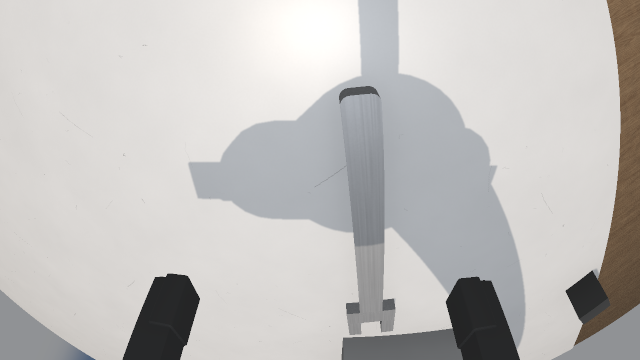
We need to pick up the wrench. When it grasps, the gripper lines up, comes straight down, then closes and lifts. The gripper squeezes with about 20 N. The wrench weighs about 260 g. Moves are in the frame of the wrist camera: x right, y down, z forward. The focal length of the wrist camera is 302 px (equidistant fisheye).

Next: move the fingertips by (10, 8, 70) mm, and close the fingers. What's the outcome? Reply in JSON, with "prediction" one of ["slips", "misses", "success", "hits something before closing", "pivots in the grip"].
{"prediction": "success"}

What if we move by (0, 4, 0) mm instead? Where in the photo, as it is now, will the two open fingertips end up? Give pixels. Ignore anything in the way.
(196, 297) and (449, 299)

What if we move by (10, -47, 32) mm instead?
(238, 167) and (447, 169)

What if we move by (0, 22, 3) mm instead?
(204, 335) and (441, 337)

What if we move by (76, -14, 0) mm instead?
(400, 256) and (585, 239)

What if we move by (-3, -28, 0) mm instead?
(183, 215) and (449, 218)

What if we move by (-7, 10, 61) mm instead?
(225, 267) and (394, 270)
